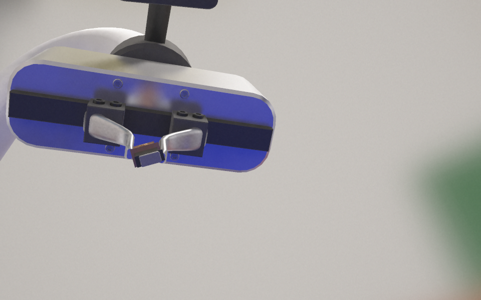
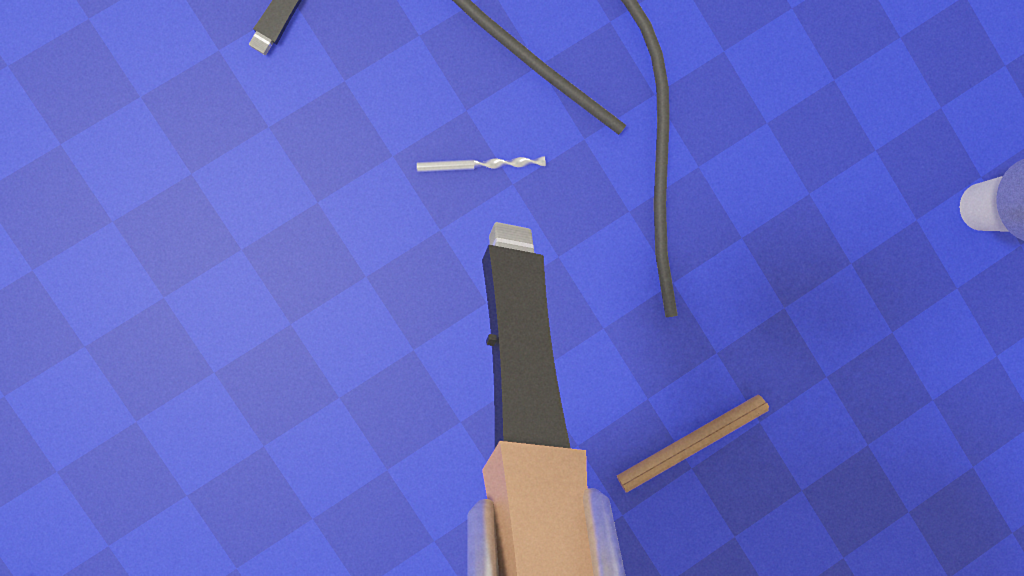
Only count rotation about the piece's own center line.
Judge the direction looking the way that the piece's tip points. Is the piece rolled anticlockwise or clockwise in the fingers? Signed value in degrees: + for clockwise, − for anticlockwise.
+23
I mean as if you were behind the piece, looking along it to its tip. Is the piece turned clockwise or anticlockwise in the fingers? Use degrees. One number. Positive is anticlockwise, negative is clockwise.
-23
